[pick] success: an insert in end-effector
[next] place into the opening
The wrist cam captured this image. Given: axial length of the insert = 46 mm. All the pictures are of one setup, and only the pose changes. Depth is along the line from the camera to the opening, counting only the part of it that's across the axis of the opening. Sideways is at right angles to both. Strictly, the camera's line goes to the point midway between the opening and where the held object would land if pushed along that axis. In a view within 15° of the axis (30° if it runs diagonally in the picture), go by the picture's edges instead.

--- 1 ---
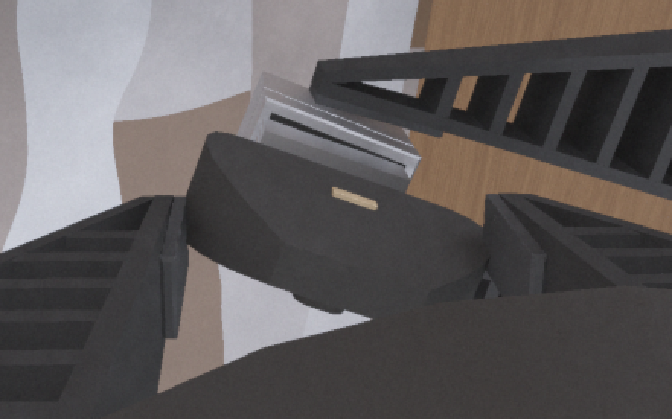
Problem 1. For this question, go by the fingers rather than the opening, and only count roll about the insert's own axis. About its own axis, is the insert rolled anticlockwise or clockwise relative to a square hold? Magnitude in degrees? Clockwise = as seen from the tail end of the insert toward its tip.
Clockwise, 20°
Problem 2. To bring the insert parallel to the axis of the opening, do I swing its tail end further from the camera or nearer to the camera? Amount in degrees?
0°
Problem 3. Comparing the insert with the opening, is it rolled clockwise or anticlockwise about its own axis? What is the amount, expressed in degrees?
Anticlockwise, 2°
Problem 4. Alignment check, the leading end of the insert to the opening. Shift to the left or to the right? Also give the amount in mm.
Right, 0.7 mm
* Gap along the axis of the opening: 5.8 mm

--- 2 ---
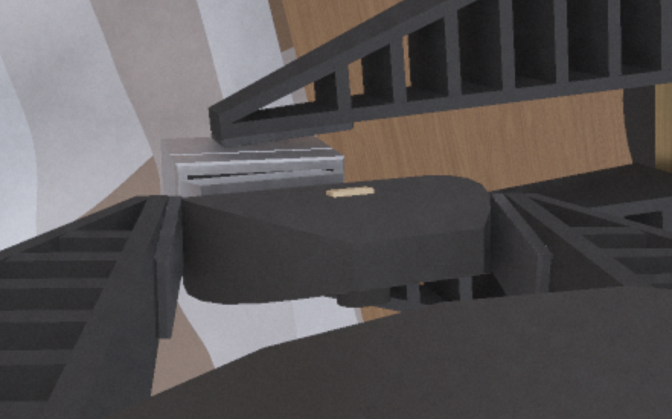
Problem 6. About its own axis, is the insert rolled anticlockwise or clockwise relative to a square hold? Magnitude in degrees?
Anticlockwise, 2°
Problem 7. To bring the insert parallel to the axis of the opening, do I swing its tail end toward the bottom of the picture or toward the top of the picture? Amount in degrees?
Down, 6°
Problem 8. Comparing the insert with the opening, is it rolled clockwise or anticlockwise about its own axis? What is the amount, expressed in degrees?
0°
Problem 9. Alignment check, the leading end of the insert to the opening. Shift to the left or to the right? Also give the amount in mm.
Right, 2.7 mm
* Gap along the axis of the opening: 4.8 mm

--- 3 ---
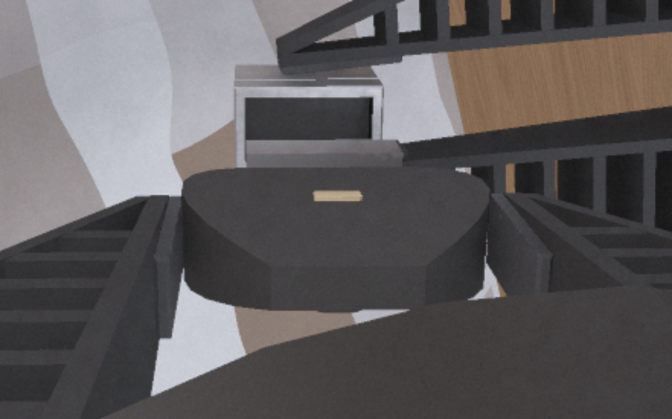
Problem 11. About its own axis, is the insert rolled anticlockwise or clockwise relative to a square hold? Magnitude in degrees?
0°
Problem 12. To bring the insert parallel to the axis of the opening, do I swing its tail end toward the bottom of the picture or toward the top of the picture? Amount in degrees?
0°
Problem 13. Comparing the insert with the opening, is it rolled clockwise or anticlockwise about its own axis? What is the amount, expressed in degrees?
0°
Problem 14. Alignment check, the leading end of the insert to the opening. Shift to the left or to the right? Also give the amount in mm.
0.0 mm
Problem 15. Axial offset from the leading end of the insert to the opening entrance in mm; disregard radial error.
Unclear when looking along the axis: about 24 to 43 mm. A look from the side would settle it.

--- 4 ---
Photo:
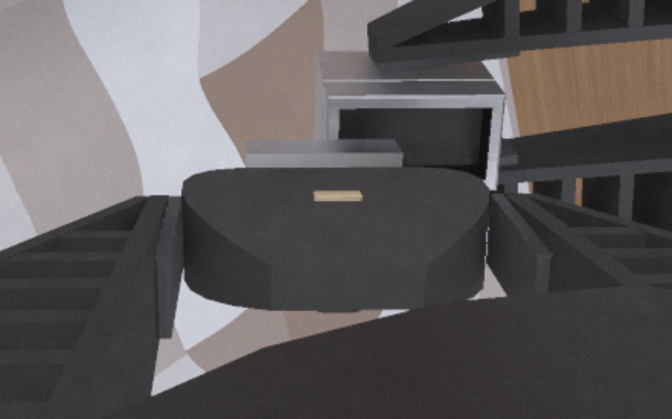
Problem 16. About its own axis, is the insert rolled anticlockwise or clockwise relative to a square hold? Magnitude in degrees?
0°
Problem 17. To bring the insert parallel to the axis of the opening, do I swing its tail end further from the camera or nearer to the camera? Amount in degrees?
Further, 7°
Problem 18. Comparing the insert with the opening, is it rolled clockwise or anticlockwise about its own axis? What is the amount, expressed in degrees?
0°
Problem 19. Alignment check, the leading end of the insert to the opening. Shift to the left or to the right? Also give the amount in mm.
Right, 14.3 mm
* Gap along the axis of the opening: 0.8 mm

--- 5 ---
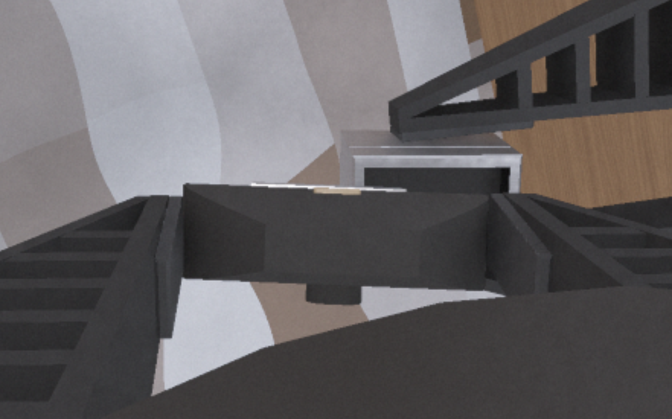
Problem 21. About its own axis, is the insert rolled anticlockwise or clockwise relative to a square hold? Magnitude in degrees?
Clockwise, 3°
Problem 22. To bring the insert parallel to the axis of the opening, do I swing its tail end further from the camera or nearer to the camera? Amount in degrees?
Further, 10°
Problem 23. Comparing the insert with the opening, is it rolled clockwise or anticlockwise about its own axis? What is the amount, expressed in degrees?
Clockwise, 2°
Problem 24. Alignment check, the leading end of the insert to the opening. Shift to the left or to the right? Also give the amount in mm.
Right, 16.1 mm
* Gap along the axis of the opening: 5.6 mm

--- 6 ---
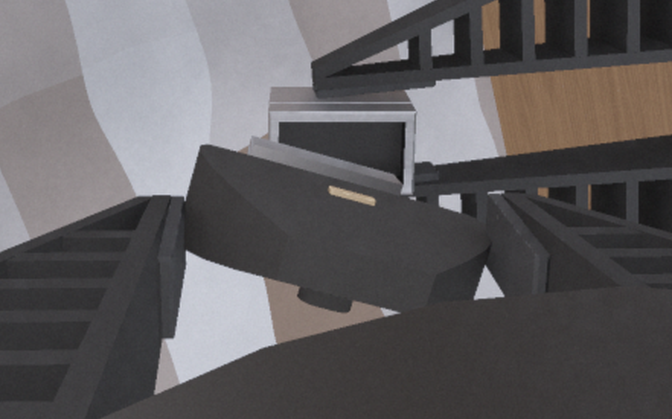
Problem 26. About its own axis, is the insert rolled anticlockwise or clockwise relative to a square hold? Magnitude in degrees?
Clockwise, 16°
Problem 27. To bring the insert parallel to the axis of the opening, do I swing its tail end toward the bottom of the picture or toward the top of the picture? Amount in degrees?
Down, 4°
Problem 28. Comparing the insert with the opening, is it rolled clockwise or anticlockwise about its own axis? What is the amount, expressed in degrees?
Clockwise, 16°
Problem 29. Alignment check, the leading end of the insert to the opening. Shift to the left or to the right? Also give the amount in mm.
Right, 5.8 mm
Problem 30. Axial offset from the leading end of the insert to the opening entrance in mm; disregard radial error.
Unclear when looking along the axis: about 26 to 45 mm. A look from the side would settle it.

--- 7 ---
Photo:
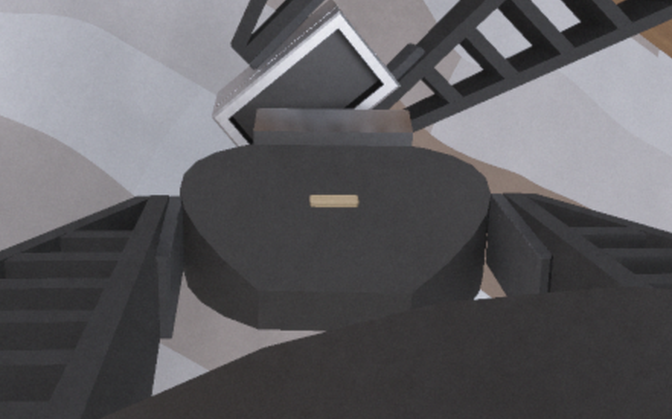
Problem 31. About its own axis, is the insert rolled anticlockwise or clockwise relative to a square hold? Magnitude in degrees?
0°
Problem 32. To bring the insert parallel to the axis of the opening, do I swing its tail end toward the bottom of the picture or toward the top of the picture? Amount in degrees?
Up, 11°
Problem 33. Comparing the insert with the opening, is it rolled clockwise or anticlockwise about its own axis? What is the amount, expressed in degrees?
Clockwise, 40°
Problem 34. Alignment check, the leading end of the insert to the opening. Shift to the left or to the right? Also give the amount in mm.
Left, 3.4 mm
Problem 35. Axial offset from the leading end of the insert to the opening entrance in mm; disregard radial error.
Unclear when looking along the axis: about 7 to 25 mm. A look from the side would settle it.

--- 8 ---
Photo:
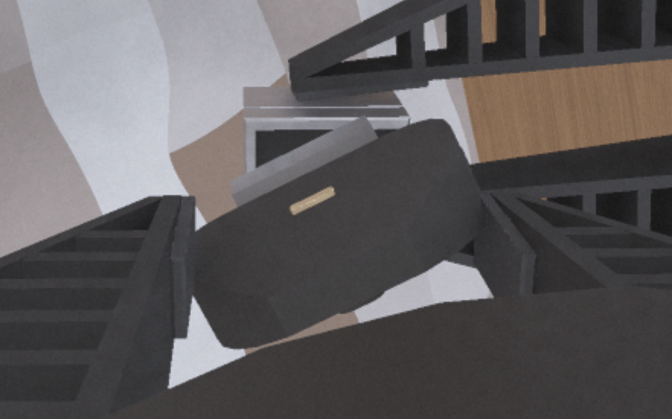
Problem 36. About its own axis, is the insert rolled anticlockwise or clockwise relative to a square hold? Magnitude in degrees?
Anticlockwise, 26°
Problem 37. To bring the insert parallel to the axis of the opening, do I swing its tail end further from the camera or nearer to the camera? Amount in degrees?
Further, 3°
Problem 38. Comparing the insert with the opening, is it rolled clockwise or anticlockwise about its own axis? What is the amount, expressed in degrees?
Anticlockwise, 26°
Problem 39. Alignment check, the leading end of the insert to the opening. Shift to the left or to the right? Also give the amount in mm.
Right, 2.5 mm
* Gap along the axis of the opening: 9.9 mm
